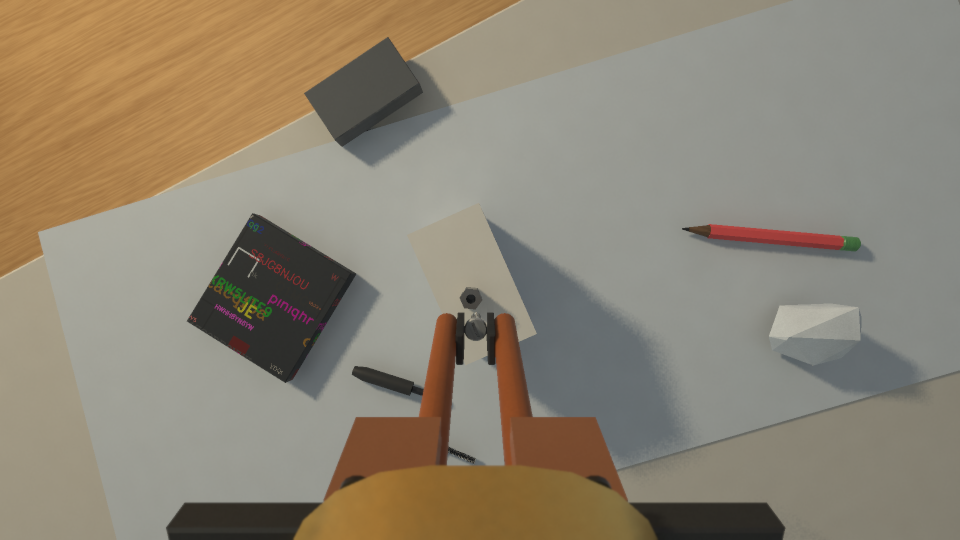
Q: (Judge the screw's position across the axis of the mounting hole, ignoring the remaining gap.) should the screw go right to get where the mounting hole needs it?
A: no
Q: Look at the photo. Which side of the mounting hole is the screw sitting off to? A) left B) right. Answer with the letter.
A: B
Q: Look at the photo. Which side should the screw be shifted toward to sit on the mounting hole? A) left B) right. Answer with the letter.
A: A
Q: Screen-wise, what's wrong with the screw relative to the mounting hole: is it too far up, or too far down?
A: It's too far down on the screen.
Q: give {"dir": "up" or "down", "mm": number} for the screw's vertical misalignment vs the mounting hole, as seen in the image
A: {"dir": "down", "mm": 4}
